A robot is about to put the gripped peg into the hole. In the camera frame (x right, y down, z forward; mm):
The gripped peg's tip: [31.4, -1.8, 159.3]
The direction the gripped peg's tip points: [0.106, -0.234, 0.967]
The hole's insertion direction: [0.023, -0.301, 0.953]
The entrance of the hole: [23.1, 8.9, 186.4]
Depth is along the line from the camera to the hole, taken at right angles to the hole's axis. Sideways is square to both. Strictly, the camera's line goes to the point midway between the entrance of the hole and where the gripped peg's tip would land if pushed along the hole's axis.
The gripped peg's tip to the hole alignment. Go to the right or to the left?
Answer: Left
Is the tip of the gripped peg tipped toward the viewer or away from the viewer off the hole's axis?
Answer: Away
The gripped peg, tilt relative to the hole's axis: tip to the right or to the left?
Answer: Right
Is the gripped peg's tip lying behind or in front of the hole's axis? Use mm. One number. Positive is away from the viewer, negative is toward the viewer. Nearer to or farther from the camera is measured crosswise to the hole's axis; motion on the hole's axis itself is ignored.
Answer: -14
